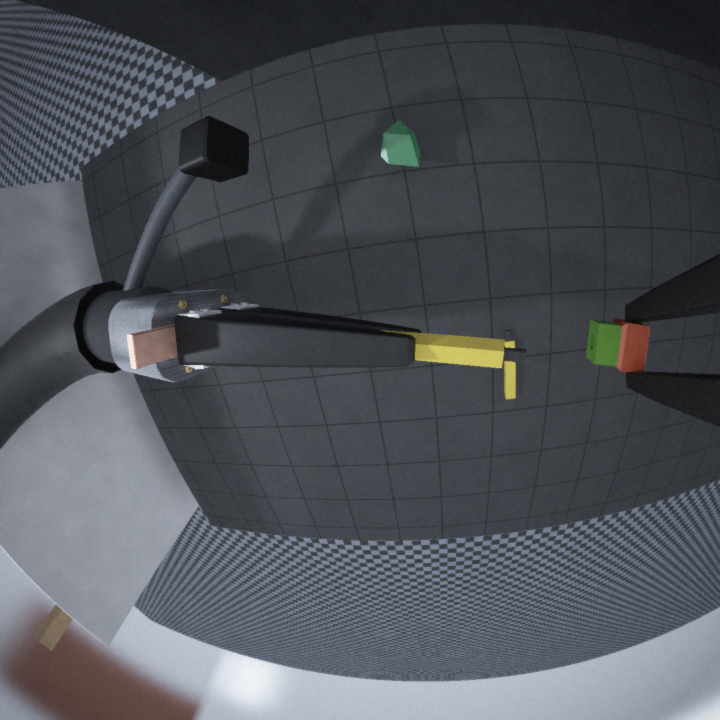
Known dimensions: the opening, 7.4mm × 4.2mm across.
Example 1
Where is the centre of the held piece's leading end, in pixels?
x=525, y=356

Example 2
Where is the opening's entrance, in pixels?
x=592, y=340

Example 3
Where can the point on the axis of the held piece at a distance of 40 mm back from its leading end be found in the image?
x=430, y=347

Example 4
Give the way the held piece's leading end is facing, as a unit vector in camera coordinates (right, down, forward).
[0.93, 0.09, -0.36]

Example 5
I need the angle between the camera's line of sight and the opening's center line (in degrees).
72°

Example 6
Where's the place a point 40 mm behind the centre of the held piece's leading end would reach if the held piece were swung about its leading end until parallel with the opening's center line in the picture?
x=430, y=347

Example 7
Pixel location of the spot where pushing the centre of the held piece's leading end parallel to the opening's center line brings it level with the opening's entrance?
x=590, y=362

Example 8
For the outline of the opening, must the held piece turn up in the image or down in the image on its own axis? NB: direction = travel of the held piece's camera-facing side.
up

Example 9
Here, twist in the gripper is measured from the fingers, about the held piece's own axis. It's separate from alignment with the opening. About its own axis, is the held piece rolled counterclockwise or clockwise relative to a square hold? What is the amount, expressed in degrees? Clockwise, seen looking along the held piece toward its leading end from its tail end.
Unclear from this view: somewhere between 39° clockwise and 9° clockwise. A closer look or another angle would help.

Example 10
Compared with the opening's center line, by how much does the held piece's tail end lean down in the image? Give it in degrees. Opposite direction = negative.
0

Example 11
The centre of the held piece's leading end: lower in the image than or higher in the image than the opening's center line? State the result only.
lower

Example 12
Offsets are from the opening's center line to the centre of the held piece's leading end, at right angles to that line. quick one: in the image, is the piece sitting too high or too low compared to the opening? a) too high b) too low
b
